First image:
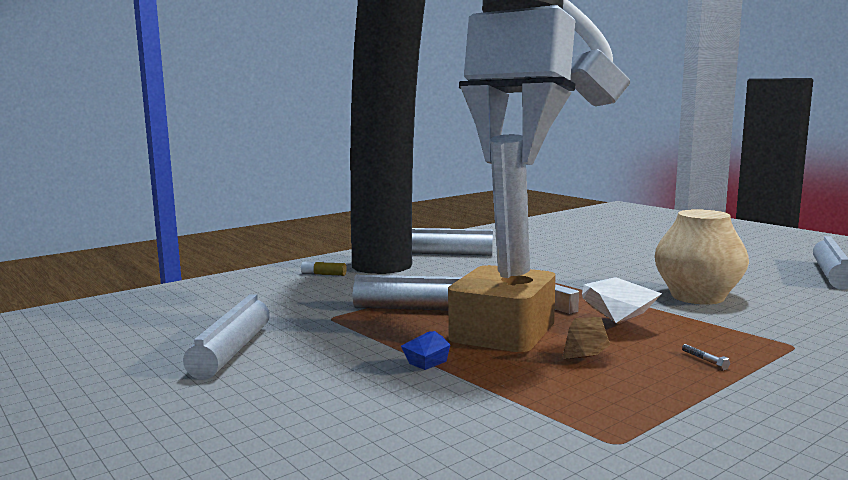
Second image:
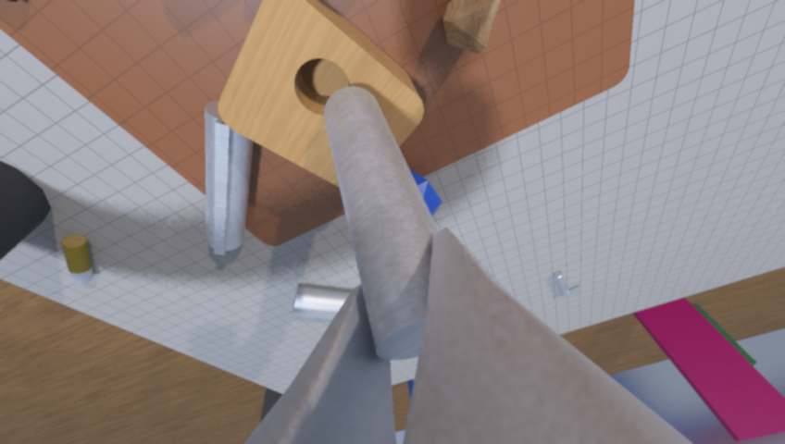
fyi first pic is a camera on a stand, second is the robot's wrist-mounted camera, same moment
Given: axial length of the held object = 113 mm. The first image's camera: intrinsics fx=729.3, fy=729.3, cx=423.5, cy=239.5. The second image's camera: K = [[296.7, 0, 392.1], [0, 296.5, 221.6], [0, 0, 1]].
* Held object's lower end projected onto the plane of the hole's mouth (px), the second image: (351, 103)
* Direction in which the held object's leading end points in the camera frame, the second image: [-0.26, -0.73, 0.63]
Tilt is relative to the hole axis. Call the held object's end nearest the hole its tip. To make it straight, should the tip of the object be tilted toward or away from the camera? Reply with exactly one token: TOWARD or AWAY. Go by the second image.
AWAY
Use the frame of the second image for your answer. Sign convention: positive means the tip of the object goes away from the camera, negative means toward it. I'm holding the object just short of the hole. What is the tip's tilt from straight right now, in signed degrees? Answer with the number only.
-5
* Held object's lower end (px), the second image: (352, 114)
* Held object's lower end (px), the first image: (513, 269)
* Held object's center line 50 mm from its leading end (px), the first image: (511, 213)
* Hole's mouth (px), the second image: (322, 88)
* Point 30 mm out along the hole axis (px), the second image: (319, 112)
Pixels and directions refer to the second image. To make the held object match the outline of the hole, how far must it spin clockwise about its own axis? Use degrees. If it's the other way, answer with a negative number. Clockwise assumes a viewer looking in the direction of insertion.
-8
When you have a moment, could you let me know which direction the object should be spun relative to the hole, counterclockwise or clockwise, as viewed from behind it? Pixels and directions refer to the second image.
Counterclockwise
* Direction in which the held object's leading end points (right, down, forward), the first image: [0.09, 0.92, 0.37]
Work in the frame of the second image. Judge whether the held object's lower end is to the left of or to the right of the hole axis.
Right
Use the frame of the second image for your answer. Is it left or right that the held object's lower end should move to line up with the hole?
Left
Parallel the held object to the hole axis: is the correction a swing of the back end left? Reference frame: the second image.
Yes
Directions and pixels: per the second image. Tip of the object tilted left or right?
Left
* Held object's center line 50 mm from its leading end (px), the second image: (374, 179)
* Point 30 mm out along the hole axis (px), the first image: (517, 246)
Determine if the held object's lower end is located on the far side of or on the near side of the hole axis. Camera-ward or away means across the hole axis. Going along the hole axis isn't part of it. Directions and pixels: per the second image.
Far side
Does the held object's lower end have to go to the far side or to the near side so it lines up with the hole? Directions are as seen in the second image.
Near side
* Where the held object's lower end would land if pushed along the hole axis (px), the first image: (513, 284)
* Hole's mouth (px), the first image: (517, 279)
